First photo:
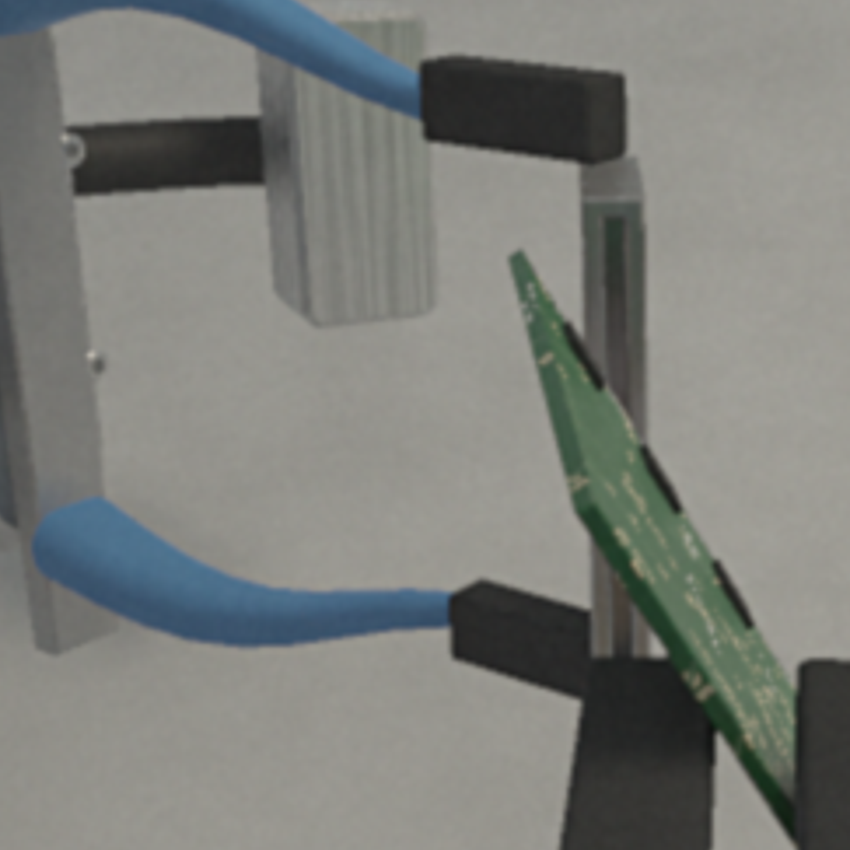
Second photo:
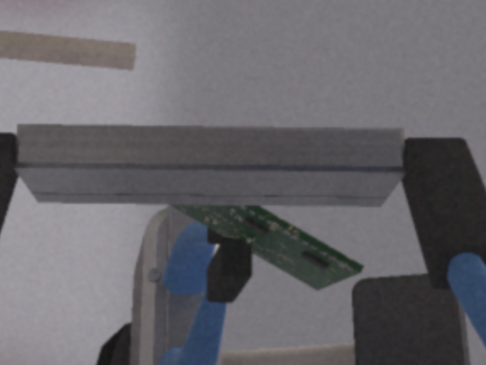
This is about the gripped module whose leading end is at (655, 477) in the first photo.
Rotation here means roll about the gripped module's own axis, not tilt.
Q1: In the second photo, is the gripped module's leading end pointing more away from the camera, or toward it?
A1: Toward

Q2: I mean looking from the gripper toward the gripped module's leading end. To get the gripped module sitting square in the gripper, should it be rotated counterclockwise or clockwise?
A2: Clockwise

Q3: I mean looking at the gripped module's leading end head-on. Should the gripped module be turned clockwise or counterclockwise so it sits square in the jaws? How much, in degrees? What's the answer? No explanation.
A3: Counterclockwise, 29°
